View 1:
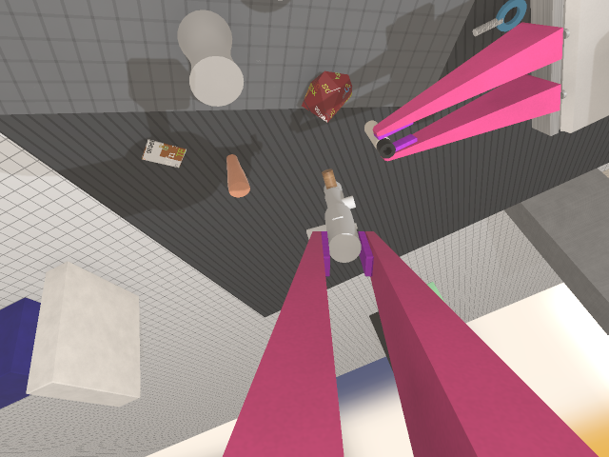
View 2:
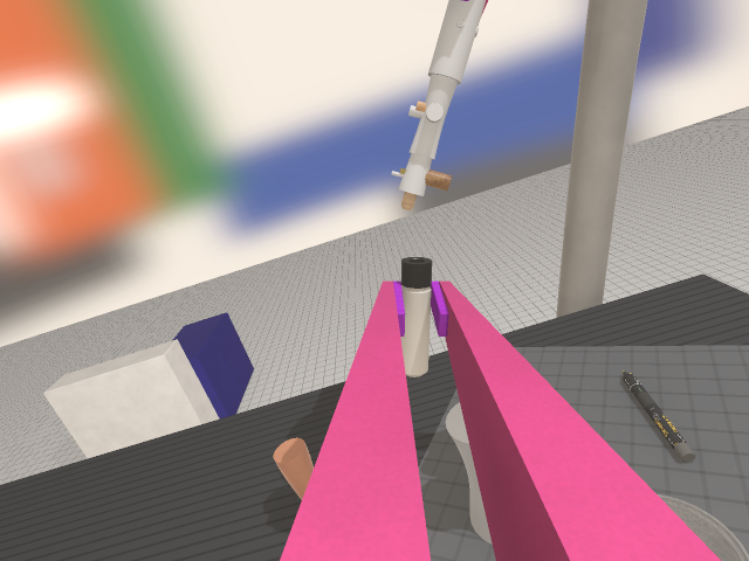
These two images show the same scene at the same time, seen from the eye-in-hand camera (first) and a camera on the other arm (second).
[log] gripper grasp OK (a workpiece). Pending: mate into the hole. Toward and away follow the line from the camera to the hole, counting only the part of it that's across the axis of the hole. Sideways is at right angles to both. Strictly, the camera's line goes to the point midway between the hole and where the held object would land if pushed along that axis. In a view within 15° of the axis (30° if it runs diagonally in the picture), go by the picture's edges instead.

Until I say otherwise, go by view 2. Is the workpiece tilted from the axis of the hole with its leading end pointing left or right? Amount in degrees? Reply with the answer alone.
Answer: 15° left
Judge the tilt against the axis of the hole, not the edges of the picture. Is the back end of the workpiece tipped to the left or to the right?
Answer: right
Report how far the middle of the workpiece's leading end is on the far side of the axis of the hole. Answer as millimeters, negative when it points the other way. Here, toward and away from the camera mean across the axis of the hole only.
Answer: +36
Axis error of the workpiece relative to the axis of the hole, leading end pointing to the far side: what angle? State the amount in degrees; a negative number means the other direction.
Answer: -3
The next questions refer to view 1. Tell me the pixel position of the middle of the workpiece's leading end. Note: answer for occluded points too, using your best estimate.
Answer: [332, 186]
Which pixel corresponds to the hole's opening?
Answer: [387, 151]
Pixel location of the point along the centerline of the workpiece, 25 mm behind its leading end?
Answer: [335, 200]
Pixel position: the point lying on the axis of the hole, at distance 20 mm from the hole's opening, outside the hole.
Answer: [398, 167]
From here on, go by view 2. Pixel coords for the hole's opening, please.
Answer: [416, 260]
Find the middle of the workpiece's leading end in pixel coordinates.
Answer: [406, 209]
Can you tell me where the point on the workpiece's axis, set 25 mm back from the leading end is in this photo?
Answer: [426, 141]
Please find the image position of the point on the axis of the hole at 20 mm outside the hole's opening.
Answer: [418, 193]
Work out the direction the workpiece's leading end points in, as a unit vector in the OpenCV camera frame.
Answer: [-0.27, 0.93, 0.25]
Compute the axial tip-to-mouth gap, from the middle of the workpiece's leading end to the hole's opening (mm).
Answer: 11
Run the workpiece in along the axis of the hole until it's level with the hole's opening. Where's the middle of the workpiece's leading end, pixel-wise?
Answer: [405, 237]
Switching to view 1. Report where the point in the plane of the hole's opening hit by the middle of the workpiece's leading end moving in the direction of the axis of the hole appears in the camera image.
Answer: [329, 177]
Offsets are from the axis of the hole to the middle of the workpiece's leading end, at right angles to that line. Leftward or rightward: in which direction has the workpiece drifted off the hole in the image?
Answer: Leftward
